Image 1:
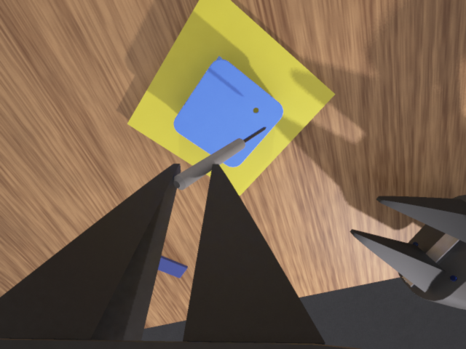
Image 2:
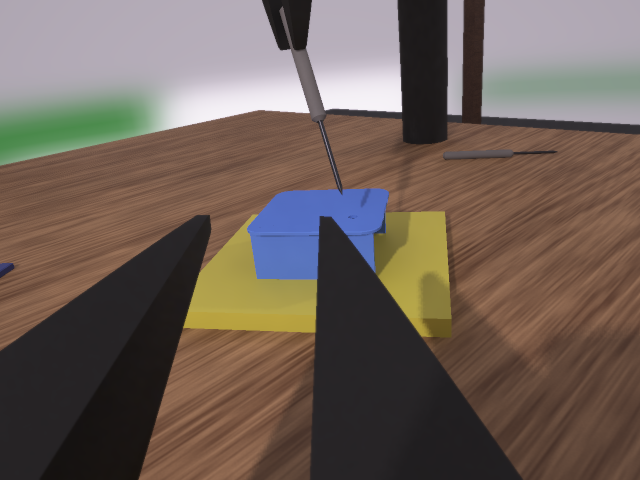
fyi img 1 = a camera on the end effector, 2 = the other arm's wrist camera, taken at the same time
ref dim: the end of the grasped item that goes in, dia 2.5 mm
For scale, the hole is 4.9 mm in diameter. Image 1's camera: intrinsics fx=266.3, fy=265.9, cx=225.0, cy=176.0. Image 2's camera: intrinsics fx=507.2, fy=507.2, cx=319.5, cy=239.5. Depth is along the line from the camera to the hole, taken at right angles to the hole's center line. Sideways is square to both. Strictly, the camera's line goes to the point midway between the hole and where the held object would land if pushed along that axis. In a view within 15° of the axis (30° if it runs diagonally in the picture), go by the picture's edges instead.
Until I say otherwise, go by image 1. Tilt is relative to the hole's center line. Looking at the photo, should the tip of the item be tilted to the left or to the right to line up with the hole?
To the left.
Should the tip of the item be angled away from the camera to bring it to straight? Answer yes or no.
no
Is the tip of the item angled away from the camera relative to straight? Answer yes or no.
yes
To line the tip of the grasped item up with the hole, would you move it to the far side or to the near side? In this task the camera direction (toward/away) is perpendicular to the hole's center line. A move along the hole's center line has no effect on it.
Near side
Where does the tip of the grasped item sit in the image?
(266, 127)
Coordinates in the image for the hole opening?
(255, 110)
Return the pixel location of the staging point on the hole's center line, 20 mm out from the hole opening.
(258, 118)
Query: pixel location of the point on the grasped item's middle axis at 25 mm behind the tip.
(251, 136)
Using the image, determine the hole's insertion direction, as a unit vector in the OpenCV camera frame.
[0.01, -0.50, 0.87]
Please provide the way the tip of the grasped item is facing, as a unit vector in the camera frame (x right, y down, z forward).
[0.53, -0.40, 0.75]
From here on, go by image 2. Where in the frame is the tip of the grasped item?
(342, 195)
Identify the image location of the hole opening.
(352, 216)
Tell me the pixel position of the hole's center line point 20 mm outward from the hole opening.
(350, 179)
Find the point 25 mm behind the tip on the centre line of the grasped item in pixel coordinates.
(328, 147)
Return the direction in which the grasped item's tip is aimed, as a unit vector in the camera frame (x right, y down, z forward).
[0.28, 0.95, -0.12]
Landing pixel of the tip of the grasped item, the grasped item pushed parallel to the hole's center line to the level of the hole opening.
(344, 224)
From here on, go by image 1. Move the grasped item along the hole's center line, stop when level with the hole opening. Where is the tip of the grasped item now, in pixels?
(263, 120)
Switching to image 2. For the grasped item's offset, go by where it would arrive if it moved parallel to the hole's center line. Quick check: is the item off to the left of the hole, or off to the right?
It's off to the left.
